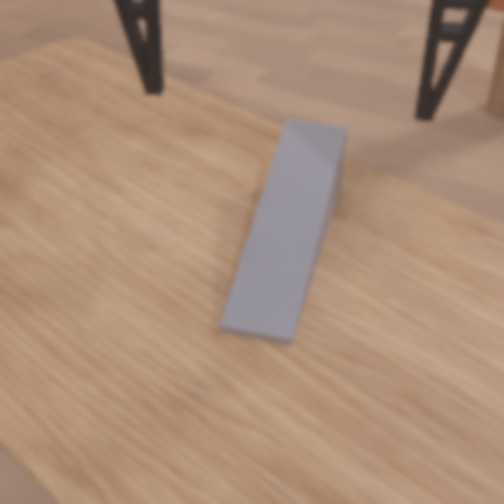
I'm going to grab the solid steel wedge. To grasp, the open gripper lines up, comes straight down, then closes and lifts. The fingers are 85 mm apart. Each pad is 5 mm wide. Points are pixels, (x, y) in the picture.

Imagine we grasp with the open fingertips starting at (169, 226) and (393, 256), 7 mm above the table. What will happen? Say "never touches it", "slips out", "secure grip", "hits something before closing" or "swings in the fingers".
secure grip
